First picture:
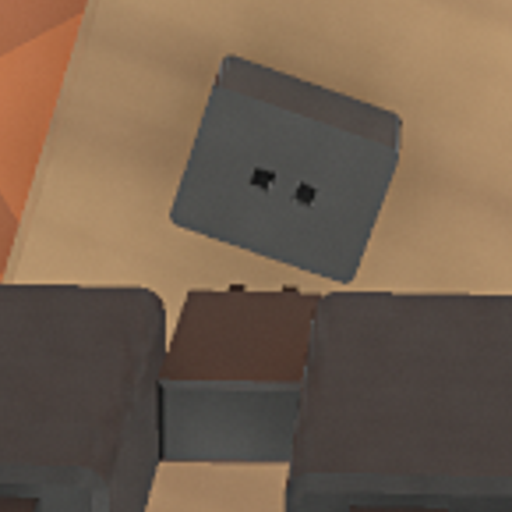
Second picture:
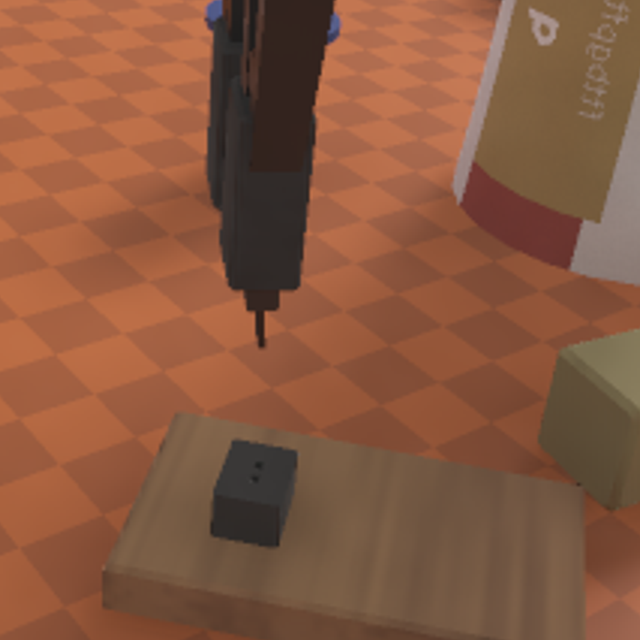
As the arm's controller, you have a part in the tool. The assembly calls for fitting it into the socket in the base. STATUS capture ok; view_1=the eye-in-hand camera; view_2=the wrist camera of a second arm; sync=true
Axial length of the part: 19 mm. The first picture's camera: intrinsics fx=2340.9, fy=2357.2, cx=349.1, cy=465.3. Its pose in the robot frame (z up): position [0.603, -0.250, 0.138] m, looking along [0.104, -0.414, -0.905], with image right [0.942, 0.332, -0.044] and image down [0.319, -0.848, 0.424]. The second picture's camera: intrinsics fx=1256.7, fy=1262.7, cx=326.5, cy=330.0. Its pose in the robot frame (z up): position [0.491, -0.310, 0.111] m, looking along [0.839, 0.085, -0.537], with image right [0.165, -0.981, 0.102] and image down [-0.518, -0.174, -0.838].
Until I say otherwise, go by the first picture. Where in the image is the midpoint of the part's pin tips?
[264, 292]

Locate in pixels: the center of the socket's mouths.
[283, 187]

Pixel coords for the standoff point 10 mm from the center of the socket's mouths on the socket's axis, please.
[270, 249]

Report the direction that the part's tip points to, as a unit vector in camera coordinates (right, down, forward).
[0.04, -0.35, 0.94]

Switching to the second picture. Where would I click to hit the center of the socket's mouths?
[256, 471]

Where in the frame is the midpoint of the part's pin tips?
[260, 340]

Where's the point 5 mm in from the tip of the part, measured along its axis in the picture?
[259, 302]

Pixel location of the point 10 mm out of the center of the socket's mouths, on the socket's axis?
[263, 404]

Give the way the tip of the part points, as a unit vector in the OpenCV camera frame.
[-0.02, 0.84, 0.54]

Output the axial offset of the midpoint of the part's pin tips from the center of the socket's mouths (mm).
18.7

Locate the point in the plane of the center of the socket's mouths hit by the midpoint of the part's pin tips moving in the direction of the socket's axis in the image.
[248, 469]

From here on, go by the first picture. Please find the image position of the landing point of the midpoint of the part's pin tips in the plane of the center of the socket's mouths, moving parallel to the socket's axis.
[290, 170]

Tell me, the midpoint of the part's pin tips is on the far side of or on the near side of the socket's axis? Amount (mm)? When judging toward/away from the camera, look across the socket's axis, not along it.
1.0 mm to the near side

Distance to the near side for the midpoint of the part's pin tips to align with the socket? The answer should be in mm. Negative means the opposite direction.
-1.0

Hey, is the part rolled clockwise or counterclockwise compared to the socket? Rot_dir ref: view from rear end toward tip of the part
counterclockwise

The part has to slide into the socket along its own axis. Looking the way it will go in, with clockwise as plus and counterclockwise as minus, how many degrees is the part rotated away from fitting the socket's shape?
-19°

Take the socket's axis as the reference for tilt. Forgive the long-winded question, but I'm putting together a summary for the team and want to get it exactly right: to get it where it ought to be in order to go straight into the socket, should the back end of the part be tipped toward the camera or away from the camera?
Away

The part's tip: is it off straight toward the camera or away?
Away, by 5°.

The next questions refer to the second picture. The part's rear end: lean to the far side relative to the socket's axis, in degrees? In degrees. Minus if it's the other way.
0
